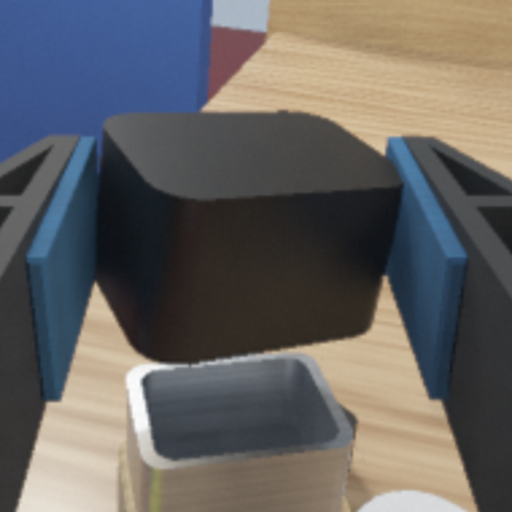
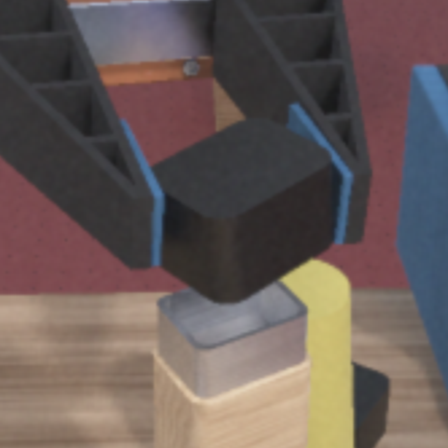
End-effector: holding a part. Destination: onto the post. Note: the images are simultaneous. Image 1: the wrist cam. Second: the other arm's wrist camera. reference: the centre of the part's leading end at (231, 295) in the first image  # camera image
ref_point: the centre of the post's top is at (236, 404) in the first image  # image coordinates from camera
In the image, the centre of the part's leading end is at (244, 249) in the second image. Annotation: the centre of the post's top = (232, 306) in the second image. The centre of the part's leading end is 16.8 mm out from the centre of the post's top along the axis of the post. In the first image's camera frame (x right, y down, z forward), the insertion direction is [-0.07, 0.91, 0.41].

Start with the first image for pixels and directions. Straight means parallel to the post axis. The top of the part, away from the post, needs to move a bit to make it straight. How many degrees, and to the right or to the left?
4° to the left

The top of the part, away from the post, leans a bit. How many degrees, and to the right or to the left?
4° to the right

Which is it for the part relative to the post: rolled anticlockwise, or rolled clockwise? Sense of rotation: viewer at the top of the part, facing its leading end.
Anticlockwise

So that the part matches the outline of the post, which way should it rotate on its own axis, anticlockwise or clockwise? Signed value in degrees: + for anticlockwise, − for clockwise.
-11

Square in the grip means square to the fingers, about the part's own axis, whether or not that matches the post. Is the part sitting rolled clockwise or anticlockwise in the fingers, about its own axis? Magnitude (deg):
Anticlockwise, 24 degrees

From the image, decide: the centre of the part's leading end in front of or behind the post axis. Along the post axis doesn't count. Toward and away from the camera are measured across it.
Behind

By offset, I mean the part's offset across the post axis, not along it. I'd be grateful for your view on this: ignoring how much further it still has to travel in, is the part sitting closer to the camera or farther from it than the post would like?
farther

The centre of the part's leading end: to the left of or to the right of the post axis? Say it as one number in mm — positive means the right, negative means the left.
-2
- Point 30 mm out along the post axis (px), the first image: (252, 218)
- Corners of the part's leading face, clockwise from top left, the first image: (81, 259), (293, 239), (389, 333), (144, 374)
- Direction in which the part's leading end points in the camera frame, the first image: [-0.14, 0.91, 0.40]
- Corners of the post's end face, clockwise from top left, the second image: (151, 299), (262, 262), (314, 312), (199, 354)
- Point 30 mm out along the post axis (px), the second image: (233, 194)
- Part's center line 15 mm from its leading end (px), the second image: (240, 192)
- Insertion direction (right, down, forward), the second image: [0.01, 0.86, 0.50]
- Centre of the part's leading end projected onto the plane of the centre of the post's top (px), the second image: (243, 310)
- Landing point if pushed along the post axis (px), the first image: (223, 393)
